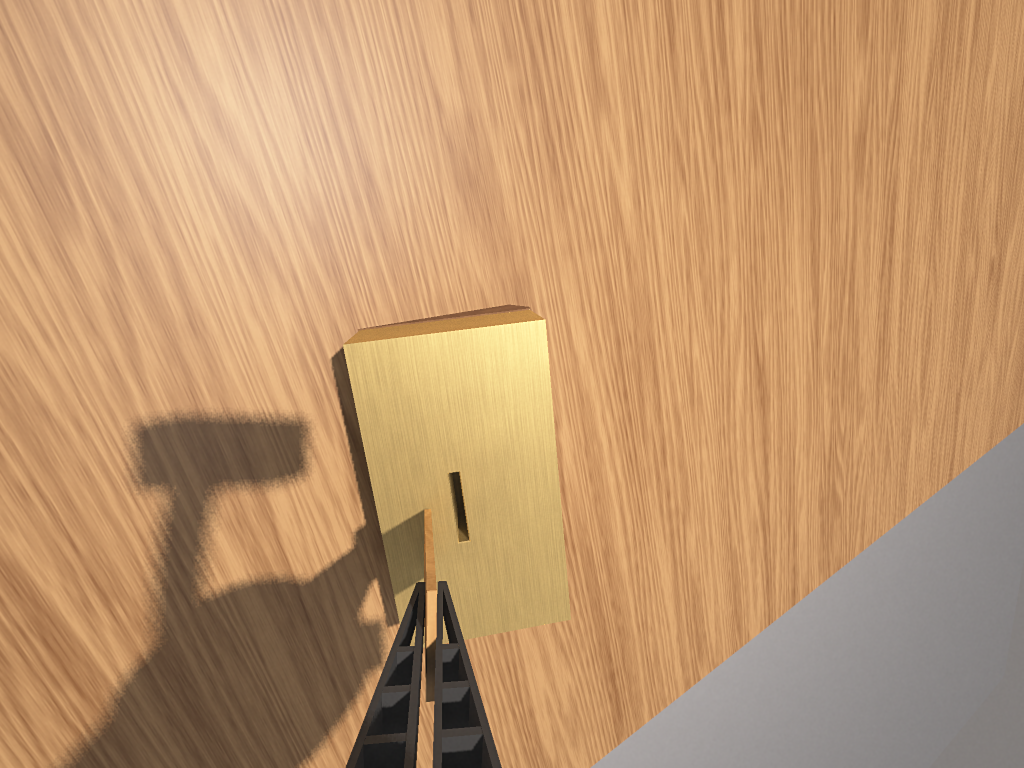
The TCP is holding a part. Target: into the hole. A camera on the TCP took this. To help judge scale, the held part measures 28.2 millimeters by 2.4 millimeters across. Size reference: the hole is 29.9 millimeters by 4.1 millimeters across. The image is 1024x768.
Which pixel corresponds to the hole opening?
[459, 508]
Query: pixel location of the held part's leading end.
[427, 545]
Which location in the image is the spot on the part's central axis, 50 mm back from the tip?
[429, 613]
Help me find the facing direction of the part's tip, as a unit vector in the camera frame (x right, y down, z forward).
[-0.19, -0.05, 0.98]
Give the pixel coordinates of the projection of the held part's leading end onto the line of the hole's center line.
[459, 512]
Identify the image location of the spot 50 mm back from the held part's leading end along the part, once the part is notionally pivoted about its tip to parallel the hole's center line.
[420, 648]
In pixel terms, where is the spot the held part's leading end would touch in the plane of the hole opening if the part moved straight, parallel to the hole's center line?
[427, 540]
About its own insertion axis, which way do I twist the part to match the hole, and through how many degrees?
Counterclockwise, through 9 degrees.
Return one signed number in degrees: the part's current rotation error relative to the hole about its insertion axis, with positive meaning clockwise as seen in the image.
9
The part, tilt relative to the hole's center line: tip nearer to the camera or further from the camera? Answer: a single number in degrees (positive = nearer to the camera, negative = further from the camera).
-12
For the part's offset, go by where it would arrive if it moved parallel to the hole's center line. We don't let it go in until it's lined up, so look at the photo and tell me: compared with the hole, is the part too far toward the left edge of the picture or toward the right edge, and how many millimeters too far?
Toward the left edge, 12 mm
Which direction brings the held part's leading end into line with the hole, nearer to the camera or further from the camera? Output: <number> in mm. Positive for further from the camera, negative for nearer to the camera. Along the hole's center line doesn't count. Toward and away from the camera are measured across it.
-14
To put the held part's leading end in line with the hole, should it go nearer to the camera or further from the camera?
nearer
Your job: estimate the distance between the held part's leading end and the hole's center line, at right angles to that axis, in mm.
18 mm
